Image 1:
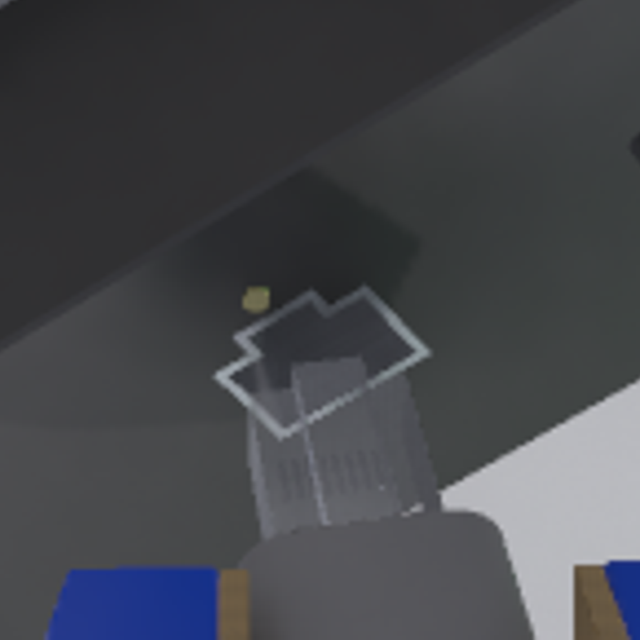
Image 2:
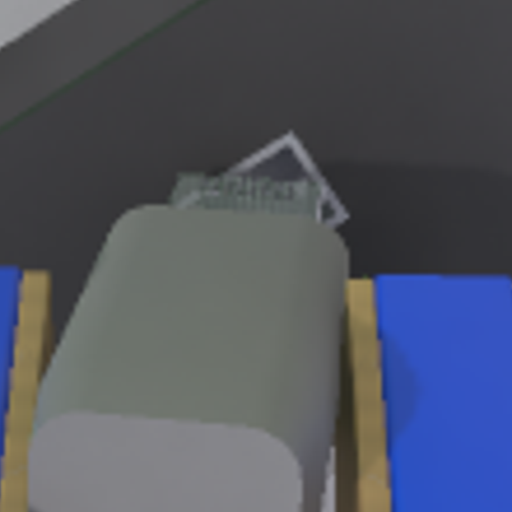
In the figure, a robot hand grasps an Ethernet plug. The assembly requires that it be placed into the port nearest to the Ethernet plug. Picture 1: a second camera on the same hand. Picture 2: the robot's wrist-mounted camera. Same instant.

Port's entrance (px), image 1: [322, 363]
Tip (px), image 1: [326, 415]
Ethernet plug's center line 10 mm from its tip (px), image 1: [352, 530]
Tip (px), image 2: [250, 215]
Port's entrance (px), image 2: [251, 216]
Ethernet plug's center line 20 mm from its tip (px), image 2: [218, 325]
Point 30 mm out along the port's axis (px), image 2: [233, 370]
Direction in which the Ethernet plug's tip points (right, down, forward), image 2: [0.16, -0.30, 0.94]
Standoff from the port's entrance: 3.5 mm
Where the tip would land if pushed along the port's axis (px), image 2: [252, 200]
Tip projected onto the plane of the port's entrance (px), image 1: [321, 377]
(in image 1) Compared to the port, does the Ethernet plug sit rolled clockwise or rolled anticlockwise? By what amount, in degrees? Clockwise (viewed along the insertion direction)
35° clockwise
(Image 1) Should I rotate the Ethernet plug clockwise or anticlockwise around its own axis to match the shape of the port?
Anticlockwise
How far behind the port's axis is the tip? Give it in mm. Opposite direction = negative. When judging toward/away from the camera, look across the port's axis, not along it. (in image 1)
1.4
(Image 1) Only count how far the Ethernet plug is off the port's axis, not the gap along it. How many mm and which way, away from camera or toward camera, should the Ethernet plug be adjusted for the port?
1.4 mm toward the camera.
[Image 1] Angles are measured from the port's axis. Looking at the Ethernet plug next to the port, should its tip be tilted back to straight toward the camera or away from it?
Its tip should be tilted back toward the camera.
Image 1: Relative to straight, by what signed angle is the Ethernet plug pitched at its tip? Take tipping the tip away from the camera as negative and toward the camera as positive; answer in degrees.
-3°
